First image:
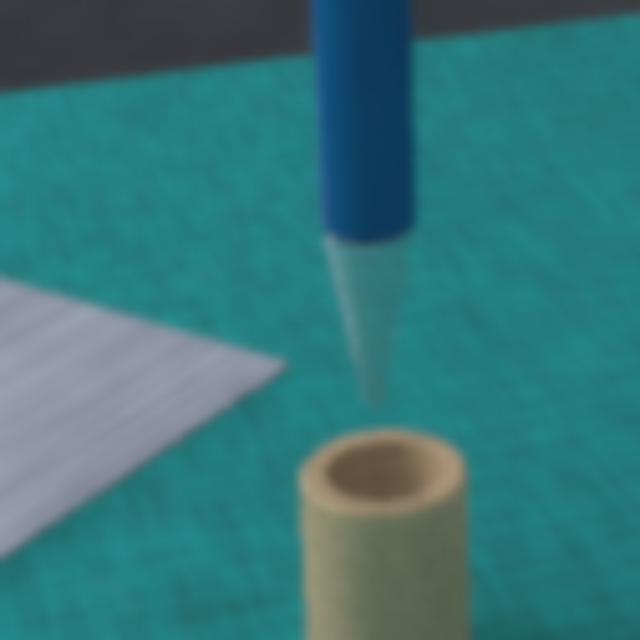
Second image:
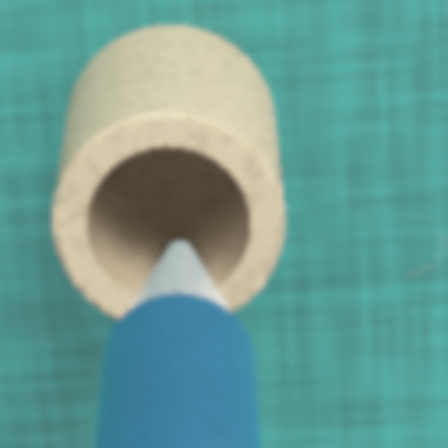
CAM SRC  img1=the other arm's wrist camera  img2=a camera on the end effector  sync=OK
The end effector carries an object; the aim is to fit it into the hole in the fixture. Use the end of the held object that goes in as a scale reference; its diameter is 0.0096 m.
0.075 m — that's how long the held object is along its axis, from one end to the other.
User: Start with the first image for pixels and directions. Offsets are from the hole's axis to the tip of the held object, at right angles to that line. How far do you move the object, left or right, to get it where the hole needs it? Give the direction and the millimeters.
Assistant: 0.8 mm right
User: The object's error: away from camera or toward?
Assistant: Away from the camera.
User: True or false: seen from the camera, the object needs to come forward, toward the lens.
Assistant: True
